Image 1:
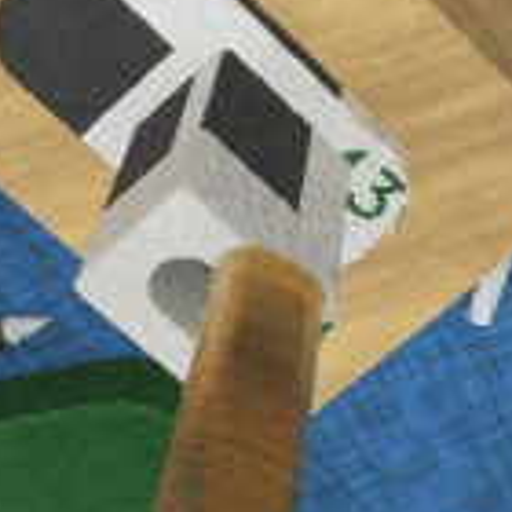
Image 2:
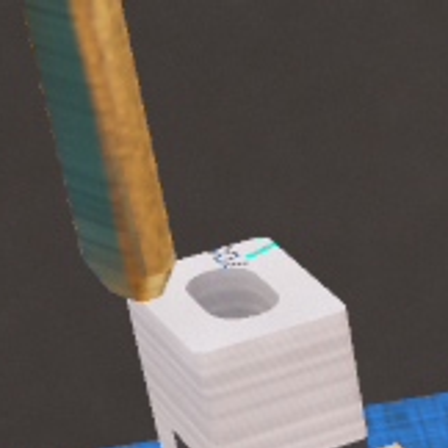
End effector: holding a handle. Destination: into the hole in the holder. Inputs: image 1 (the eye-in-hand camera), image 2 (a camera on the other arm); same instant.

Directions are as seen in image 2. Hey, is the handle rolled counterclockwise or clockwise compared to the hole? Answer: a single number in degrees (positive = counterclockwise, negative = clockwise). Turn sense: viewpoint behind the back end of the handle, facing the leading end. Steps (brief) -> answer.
Across its leading end, its midline runs from (122, 296) to (149, 283)
Matched to the hole, that would run from (119, 294) to (152, 284)
So it's rolled about 19° counterclockwise
=> 19

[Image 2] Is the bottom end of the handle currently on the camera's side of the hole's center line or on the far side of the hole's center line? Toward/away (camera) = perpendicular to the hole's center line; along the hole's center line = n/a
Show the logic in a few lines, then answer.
Image 2: leading end at (135, 289), hole at (232, 292)
Image 1: leading end at (272, 268), hole at (205, 306)
Let g be the gap along the axis, d the offset away from image 2's camera, and s the offset to the right in image 2
s ≈ -11.1 mm
In image 2 it looks 2.1 mm out along the axis: 0.91 g + 0.42 d + 0.01 s = 2.1
In image 1 it looks 6.5 mm across the axis (right is positive): 0.67 d - 0.74 s = 6.5
Solving: g = 3.6 mm, d = -2.6 mm
=> camera's side

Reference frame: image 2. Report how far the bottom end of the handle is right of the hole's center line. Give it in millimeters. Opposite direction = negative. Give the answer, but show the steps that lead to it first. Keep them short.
Leading end at (135, 289), hole at (232, 292)
Gap along the axis ≈ 3.5 mm
Pushed straight in, it lands at (142, 316)
Its miss has a component of 93.1 px left
Scale that way ≈ 8.42 px/mm
Offset = 93.1 / 8.42 = 11.1 mm
=> -11.1

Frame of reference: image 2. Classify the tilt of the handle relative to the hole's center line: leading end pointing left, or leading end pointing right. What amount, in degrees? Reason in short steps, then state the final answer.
Leading end at (135, 289)
20 mm back along its center line: (98, 126)
If it were straight, that would be at (98, 126)
The difference has a component of 0.0 px right
At about 9.01 px/mm, that's 0.0 / 9.01 = 0.0 mm
Its back end leans asin(0.0 / 20) = 0° that way
=> 0 degrees

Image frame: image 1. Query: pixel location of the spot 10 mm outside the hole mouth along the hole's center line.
(194, 351)

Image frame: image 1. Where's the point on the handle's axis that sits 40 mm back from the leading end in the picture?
(235, 472)

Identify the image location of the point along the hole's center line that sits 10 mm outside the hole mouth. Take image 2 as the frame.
(216, 215)

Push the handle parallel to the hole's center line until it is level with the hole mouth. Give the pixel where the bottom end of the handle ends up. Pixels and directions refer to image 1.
(275, 253)
